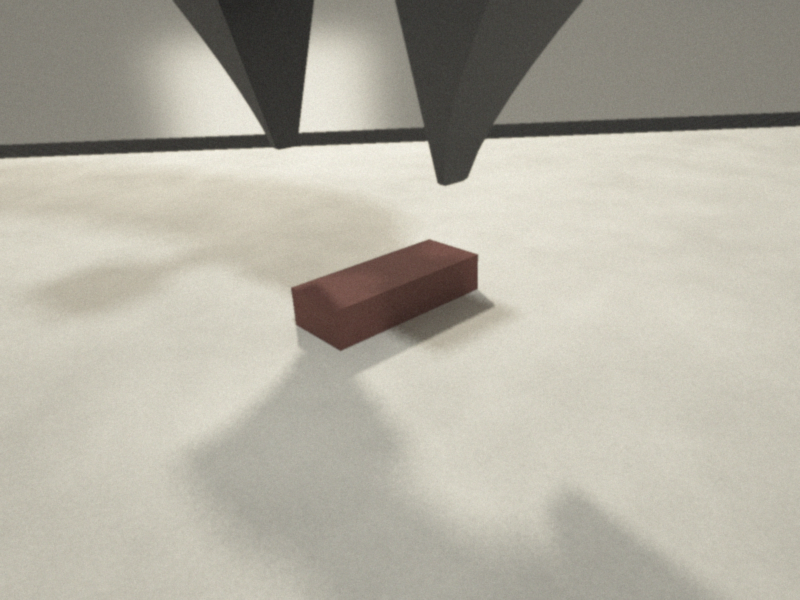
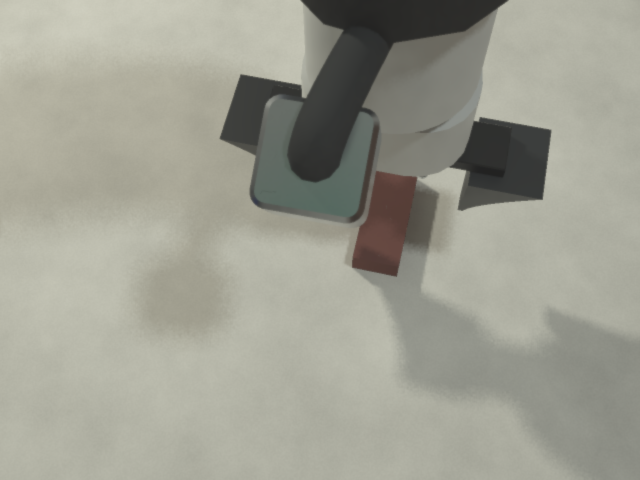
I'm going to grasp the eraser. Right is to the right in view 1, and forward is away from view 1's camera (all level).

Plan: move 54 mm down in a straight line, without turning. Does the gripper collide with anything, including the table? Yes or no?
Yes
